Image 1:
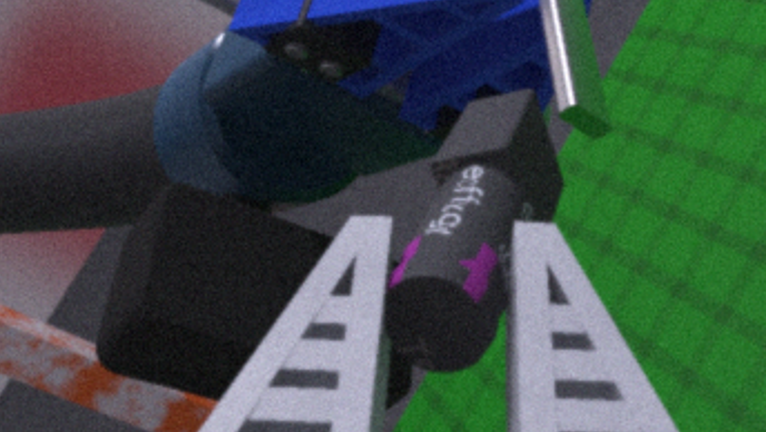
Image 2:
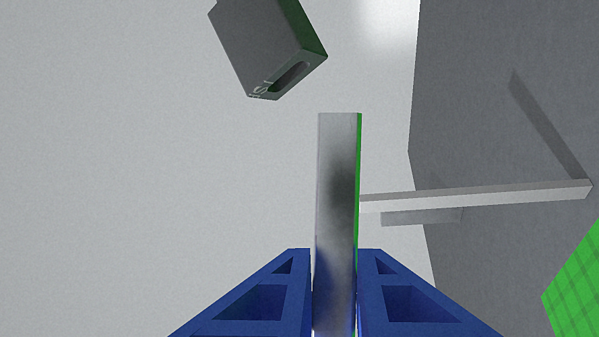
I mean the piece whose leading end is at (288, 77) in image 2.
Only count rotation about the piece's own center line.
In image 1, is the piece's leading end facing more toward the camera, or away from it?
Away
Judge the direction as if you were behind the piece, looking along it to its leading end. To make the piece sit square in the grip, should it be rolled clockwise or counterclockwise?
Clockwise
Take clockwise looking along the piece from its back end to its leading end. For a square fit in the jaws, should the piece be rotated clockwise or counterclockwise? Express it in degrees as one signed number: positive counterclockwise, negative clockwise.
-21.0
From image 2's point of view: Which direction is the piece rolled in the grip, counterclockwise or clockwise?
Clockwise
